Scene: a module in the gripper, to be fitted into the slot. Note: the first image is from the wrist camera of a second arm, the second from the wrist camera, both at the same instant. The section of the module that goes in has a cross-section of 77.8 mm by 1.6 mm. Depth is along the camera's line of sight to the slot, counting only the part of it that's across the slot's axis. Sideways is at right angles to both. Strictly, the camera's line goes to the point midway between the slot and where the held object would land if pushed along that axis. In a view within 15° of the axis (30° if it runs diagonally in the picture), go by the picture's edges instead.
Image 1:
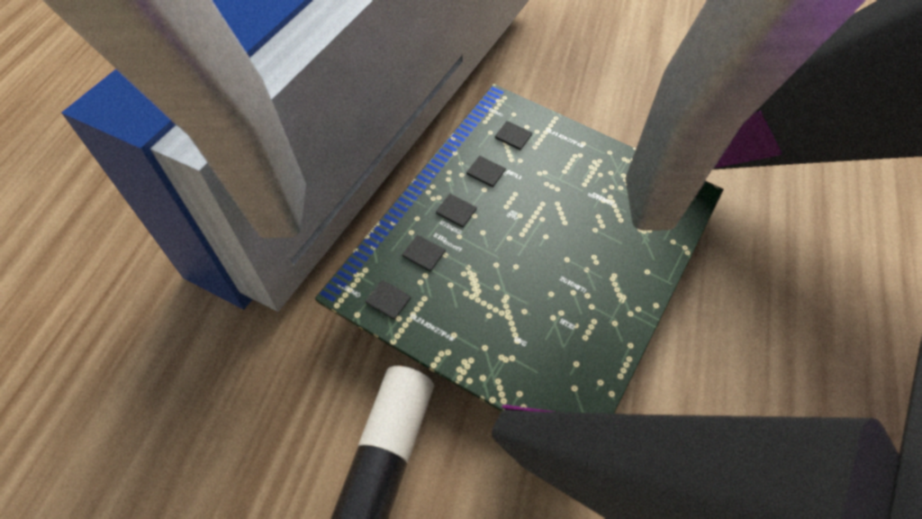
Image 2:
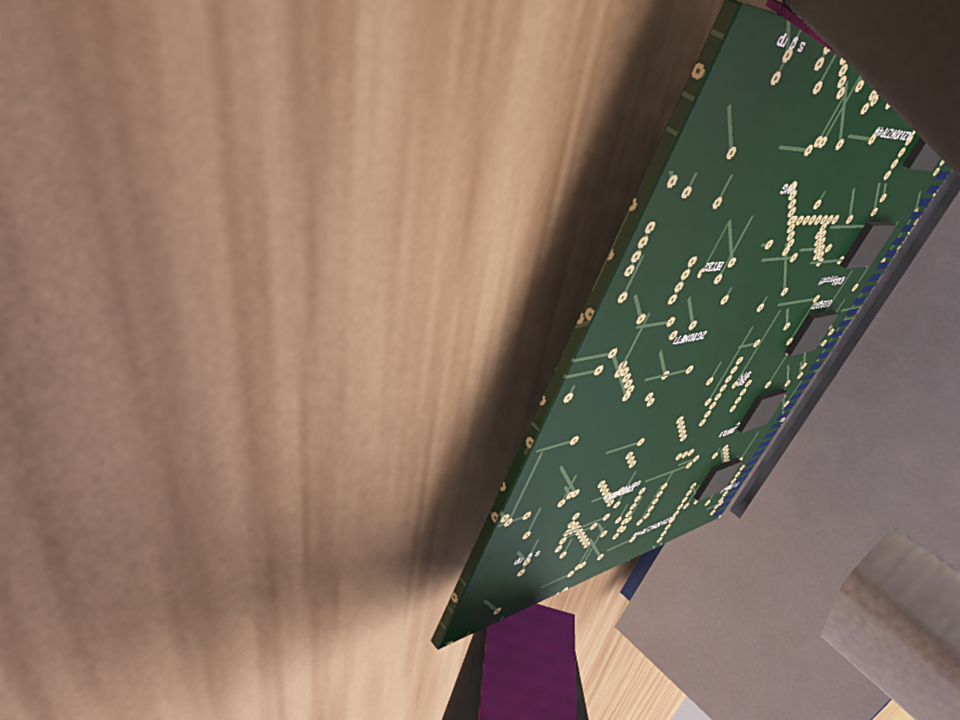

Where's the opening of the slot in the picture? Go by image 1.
(387, 148)
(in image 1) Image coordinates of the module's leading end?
(414, 180)
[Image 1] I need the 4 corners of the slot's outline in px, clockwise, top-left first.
(460, 56), (461, 63), (295, 263), (292, 256)
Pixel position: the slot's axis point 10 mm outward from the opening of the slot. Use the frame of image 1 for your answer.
(420, 161)
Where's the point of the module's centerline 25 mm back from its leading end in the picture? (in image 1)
(503, 226)
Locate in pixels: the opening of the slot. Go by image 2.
(842, 350)
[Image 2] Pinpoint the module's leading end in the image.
(835, 334)
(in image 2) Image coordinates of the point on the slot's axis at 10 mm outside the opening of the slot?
(820, 363)
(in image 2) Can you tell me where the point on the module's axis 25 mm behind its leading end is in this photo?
(753, 353)
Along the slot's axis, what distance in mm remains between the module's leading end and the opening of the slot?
11.7 mm
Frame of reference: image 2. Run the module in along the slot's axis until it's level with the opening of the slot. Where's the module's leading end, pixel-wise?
(861, 321)
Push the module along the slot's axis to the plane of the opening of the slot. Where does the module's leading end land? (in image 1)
(374, 164)
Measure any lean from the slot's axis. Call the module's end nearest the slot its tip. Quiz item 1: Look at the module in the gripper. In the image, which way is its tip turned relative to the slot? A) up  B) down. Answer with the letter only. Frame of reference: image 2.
B
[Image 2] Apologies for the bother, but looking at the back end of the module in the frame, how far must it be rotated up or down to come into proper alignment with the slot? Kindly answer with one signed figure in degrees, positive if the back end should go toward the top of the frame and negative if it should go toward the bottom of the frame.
-6°
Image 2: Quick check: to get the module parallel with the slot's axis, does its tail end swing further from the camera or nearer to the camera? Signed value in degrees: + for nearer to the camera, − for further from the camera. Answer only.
+1
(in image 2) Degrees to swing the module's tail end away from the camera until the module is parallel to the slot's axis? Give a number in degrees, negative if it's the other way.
-1
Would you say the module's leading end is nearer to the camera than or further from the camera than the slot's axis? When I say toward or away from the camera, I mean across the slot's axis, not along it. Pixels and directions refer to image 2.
nearer
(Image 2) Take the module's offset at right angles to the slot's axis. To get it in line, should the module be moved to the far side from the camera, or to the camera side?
To the far side from the camera, 5.3 mm.
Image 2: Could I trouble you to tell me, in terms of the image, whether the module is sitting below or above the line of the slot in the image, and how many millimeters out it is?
Above, 2.7 mm
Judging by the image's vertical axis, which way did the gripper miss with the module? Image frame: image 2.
Up
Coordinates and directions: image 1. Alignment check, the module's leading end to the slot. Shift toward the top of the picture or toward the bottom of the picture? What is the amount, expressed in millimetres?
4.9 mm up
